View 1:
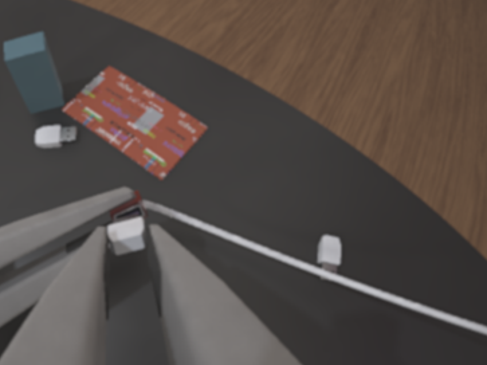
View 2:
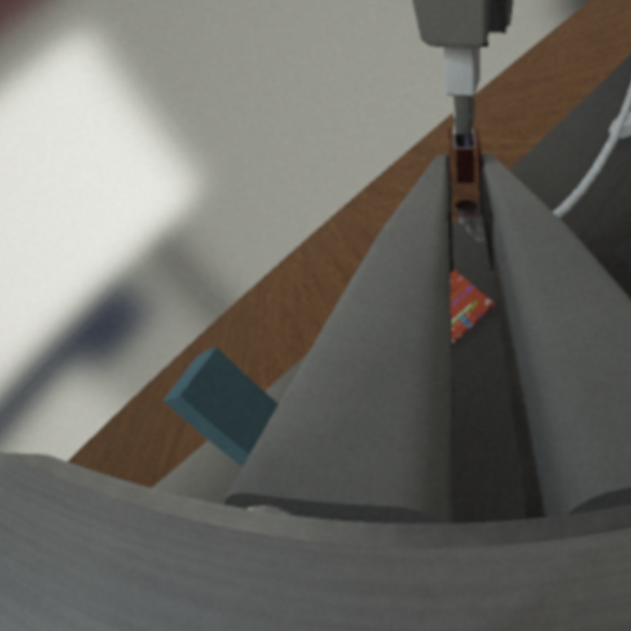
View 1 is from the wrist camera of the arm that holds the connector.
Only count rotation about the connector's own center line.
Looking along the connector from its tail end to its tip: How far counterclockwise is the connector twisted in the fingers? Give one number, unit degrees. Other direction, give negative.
12.6
